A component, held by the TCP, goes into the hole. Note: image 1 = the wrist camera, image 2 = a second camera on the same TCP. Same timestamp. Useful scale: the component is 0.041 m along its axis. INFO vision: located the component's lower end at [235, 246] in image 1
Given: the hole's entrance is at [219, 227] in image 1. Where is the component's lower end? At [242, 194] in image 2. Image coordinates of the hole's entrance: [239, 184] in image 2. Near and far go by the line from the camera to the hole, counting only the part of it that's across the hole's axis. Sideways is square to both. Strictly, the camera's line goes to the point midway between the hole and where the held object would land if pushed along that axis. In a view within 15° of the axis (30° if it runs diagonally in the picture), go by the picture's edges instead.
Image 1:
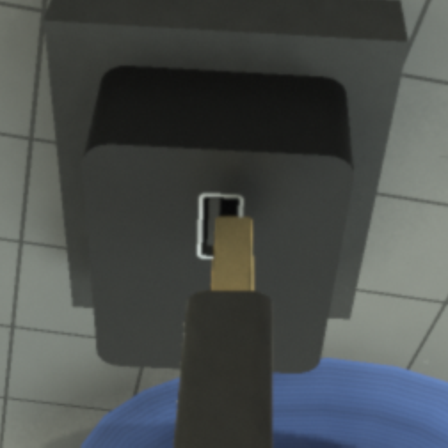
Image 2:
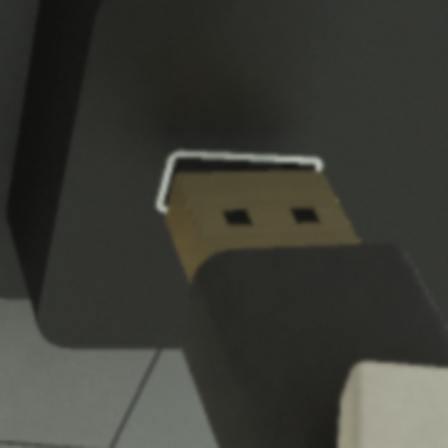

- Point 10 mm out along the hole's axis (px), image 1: [215, 291]
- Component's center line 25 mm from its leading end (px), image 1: [226, 438]
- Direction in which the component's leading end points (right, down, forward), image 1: [0.00, -0.60, 0.80]
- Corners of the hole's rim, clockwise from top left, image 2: [175, 155], [317, 163], [299, 212], [161, 206]
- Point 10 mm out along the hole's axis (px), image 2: [276, 265]
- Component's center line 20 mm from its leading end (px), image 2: [326, 375]
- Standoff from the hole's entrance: 4.3 mm
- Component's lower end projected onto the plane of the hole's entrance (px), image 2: [227, 161]
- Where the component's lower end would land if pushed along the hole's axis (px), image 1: [236, 220]
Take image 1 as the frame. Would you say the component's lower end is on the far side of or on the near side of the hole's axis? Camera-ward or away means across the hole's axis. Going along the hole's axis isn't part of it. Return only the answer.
Near side
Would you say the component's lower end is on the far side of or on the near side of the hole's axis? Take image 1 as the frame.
Near side
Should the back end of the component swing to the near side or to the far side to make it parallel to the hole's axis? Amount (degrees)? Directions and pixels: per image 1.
0.0°
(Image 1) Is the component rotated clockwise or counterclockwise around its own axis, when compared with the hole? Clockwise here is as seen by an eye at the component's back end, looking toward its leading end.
Counterclockwise
